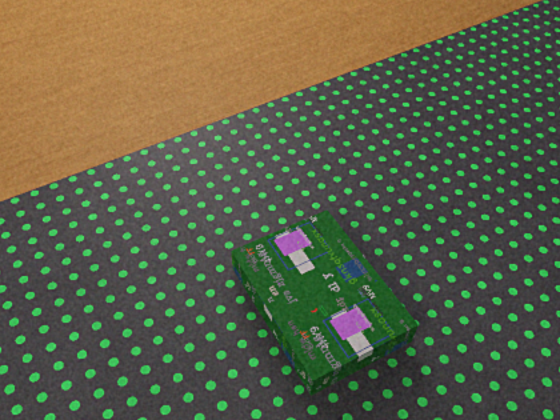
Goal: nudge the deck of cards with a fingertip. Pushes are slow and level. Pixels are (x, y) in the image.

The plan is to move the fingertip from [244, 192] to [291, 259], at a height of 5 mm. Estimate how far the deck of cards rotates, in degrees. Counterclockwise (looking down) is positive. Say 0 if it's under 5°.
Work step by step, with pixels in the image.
In the image, it goes mostly down.
The center of mass is at [319, 295].
The push's line passes through the center of mass.
Pushing down, through the center of mass, slides it with almost no turn.
Answer: 0
